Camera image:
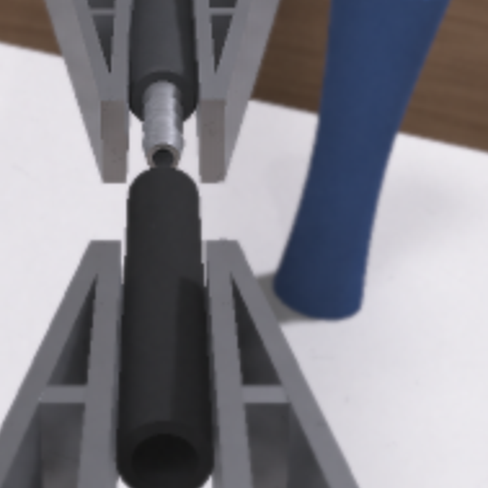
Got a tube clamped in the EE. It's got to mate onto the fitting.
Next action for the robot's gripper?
It's lined up and straight, so push it straight on.
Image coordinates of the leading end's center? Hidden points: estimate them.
[163, 196]
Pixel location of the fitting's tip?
[163, 158]
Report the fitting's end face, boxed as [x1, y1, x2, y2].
[146, 143, 179, 173]
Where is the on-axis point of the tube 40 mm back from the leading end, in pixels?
[164, 397]
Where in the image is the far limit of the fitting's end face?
[163, 173]
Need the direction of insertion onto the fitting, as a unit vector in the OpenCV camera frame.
[0.01, -0.35, 0.94]
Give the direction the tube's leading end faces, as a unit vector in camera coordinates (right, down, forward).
[0.01, -0.35, 0.94]
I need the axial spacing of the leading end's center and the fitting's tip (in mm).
10.4 mm
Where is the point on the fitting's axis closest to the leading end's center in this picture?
[163, 196]
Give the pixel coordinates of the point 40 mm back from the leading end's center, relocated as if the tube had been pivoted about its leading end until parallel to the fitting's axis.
[164, 397]
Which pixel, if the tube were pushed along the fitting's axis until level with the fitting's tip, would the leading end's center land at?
[163, 158]
